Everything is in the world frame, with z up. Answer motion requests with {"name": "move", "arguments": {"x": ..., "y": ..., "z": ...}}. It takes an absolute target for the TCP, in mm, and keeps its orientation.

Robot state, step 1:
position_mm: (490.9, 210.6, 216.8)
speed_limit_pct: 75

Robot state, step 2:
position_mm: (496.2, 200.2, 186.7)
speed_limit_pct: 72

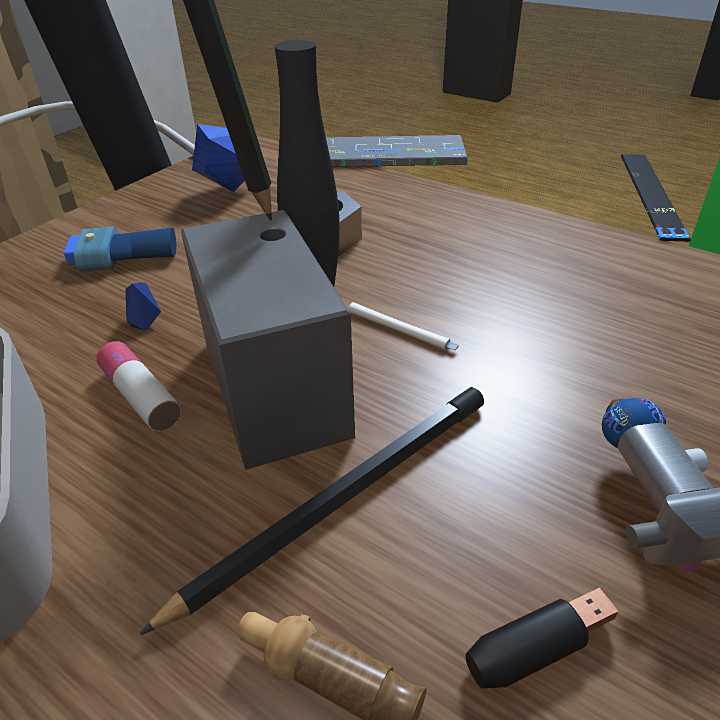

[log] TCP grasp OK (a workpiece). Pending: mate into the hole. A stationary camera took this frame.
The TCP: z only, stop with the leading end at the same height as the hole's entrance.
{"name": "move", "arguments": {"x": 496.2, "y": 200.2, "z": 180.6}}
